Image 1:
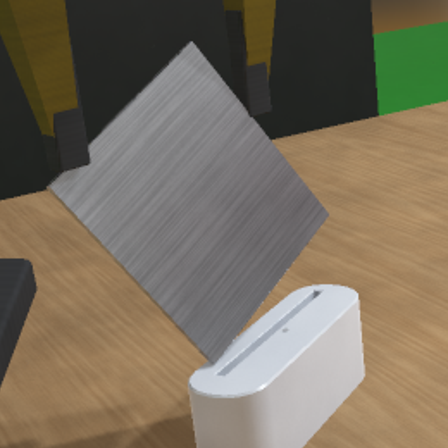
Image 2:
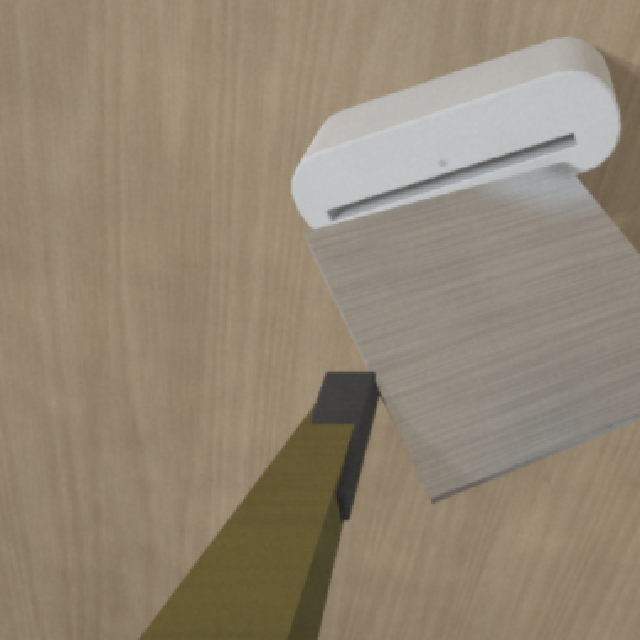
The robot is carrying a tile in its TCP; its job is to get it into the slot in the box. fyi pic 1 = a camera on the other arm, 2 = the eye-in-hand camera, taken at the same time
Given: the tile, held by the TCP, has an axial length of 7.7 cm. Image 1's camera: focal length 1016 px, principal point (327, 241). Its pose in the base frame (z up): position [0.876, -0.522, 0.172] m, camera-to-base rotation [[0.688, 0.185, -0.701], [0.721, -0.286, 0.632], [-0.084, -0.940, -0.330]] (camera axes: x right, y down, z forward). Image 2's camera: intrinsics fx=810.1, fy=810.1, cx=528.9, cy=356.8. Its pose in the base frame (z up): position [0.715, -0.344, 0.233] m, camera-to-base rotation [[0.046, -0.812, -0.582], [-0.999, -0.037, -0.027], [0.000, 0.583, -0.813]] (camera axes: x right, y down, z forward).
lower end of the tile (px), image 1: (273, 286)
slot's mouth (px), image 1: (273, 329)
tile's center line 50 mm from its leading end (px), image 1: (178, 175)
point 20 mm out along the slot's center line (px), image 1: (266, 274)
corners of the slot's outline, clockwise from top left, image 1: (215, 374), (314, 290), (322, 291), (224, 375)
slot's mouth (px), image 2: (448, 179)
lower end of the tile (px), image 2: (441, 198)
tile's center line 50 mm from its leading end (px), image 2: (533, 340)
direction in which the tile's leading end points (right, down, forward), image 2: [-0.45, -0.71, 0.54]
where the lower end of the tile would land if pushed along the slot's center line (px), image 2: (446, 172)
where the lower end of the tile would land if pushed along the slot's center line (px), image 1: (278, 329)
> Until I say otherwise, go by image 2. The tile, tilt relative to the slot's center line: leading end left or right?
left
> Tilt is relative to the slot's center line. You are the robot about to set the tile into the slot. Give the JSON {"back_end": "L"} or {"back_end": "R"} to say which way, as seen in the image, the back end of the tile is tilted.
{"back_end": "R"}
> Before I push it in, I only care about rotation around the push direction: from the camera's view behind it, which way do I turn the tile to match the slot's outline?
Counterclockwise
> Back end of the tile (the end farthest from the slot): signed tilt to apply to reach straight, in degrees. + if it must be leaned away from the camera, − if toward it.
-10°
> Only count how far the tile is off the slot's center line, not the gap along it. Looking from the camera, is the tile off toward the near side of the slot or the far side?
Near side
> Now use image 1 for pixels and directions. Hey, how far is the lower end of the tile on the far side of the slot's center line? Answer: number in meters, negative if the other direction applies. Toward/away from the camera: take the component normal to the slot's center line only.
-0.0011
